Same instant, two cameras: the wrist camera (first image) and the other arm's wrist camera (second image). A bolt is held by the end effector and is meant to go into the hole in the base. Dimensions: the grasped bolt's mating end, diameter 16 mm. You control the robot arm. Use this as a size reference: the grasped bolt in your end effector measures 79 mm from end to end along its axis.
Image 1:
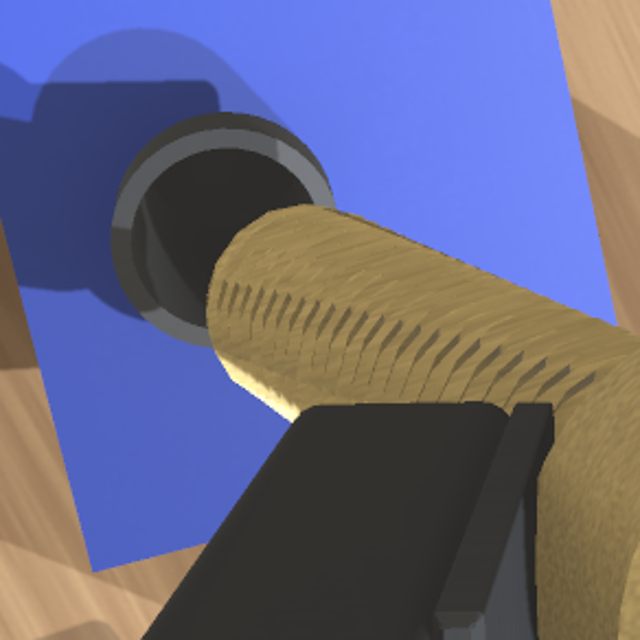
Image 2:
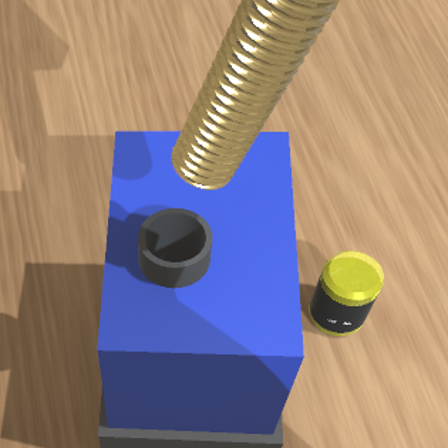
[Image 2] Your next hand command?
Tilt the bolt's tail end 17° to the left, pivoting on its tip. Shift the bolt 5.5 mm to the left. Then guide it straight in.
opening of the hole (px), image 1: (227, 239)
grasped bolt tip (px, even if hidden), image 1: (301, 301)
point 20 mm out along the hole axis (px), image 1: (229, 290)
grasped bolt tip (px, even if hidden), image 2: (201, 164)
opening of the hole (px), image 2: (175, 237)
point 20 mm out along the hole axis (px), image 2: (177, 186)
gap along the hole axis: 28.3 mm
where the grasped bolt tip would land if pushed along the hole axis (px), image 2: (195, 238)
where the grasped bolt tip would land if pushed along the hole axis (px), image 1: (288, 228)
